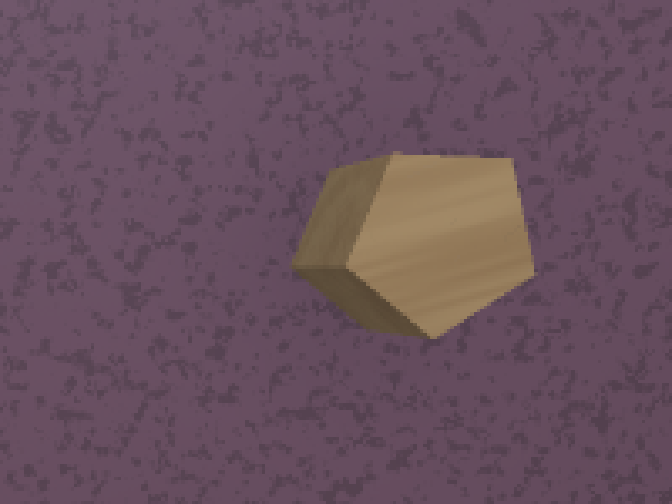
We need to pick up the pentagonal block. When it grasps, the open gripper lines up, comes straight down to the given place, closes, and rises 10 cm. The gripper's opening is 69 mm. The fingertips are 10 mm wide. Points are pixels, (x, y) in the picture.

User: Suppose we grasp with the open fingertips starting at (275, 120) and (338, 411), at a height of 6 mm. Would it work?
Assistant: No
